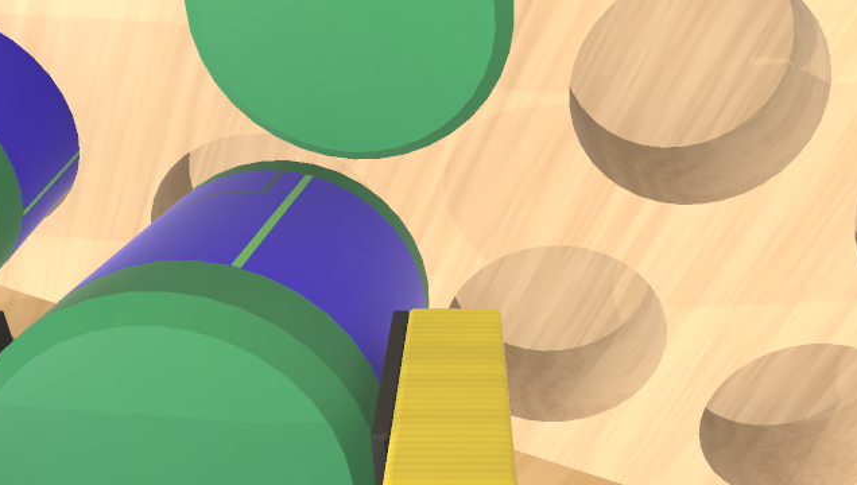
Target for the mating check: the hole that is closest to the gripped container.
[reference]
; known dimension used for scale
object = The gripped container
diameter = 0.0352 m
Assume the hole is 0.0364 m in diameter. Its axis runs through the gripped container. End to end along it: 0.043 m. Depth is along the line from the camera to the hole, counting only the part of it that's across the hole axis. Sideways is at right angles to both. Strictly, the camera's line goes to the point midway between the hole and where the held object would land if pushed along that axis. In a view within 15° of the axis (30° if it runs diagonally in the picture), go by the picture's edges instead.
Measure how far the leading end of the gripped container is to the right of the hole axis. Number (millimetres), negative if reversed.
5.1

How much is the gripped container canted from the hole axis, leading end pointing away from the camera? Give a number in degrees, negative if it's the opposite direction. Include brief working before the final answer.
If it were straight, the gripped container would be seen about 38° from end-on
It's seen about 27° from end-on
Its tail end leans 38 - 27 = 11° nearer to the camera, so its leading end points further from the camera
So: 11

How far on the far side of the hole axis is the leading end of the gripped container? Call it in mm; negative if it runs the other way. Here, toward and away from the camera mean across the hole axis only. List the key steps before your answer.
Leading end at (292, 289), hole at (271, 240)
Gap along the axis ≈ 21.7 mm
Pushed straight in, it lands at (323, 201)
Its miss has a component of 53.8 px nearer to the camera
Scale that way ≈ 5.53 px/mm
Offset = 53.8 / 5.53 = 9.7 mm
So: -9.7

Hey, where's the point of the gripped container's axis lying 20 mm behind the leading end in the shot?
(246, 364)

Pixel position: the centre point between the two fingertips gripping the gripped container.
(217, 399)

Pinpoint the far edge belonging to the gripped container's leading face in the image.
(250, 388)

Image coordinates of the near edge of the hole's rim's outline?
(308, 143)

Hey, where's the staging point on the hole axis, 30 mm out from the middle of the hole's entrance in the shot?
(215, 374)

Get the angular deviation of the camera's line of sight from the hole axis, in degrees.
36

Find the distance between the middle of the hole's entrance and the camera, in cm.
14.2 cm

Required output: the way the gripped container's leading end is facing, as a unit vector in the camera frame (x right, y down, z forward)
[0.01, -0.27, 0.96]

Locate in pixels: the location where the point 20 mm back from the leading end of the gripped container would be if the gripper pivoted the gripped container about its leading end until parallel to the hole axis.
(253, 400)
